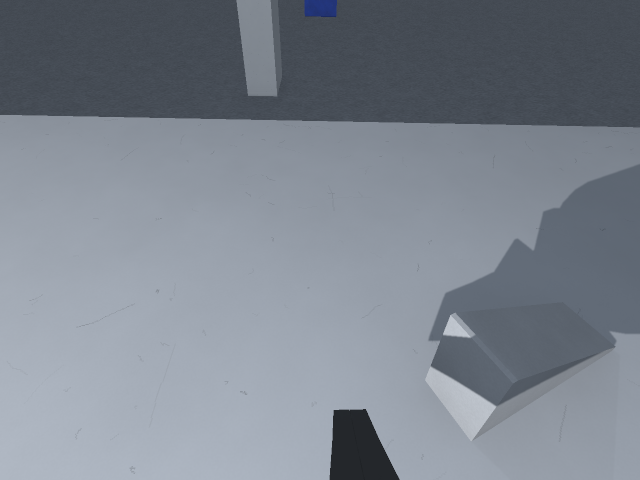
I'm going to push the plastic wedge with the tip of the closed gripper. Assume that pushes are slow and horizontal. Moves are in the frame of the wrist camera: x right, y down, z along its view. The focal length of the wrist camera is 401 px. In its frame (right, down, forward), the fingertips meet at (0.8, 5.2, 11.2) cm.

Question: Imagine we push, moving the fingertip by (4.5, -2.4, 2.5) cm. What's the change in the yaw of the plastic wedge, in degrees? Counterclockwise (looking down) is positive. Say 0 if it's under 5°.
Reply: -10

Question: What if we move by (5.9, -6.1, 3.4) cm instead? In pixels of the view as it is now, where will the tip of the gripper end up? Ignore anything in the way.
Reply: (504, 215)

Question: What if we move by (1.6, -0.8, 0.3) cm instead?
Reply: (402, 394)

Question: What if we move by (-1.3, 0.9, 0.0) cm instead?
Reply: (302, 459)

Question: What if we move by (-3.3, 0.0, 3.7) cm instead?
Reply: (254, 380)

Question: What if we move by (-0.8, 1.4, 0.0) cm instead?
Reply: (319, 476)

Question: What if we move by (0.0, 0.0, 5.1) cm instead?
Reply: (340, 368)

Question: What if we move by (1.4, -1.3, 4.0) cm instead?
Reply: (377, 344)
